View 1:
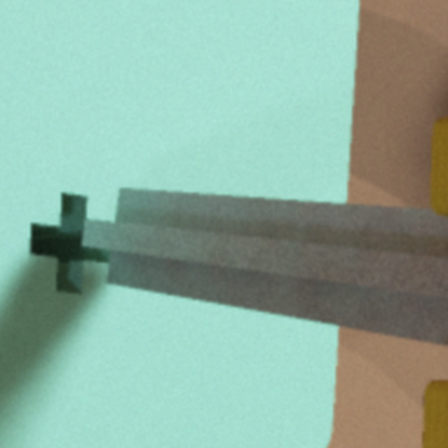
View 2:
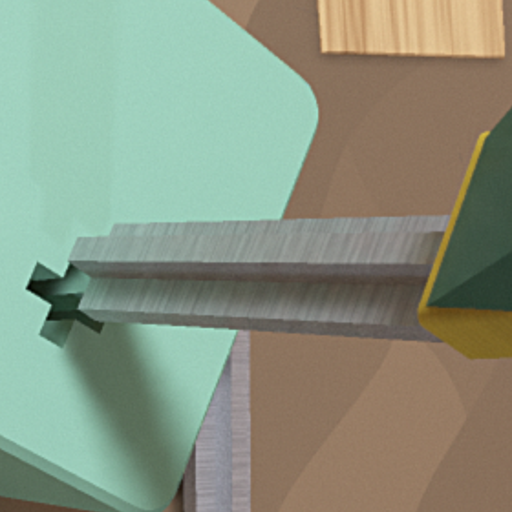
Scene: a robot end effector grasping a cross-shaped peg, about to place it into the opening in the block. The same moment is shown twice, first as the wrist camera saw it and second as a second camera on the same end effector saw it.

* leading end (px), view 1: (120, 236)
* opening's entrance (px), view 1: (71, 243)
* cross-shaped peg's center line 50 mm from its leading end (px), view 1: (378, 269)
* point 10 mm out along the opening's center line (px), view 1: (112, 238)
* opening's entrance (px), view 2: (69, 298)
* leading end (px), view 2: (101, 272)
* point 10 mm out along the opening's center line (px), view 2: (108, 295)
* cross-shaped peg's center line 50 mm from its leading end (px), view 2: (397, 277)
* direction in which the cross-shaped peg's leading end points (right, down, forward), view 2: [-0.63, -0.10, 0.77]
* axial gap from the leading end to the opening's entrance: 0.0072 m
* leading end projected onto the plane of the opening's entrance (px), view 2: (73, 275)
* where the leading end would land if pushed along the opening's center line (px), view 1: (91, 240)
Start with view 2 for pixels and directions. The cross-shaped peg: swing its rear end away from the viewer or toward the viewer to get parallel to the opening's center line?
toward
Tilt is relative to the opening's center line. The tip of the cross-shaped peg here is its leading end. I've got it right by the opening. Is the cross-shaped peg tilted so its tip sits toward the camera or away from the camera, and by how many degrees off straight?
Tip toward the camera, 6°
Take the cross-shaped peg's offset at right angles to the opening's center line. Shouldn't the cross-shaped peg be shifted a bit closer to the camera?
Yes
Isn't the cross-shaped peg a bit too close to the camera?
No
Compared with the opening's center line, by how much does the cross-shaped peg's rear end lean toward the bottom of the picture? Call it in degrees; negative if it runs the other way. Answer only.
5
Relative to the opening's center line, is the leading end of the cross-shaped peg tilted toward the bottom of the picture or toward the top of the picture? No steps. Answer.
up
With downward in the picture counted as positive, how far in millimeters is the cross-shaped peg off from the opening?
-3.2 mm
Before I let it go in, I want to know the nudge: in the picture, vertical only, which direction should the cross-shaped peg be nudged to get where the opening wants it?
Down
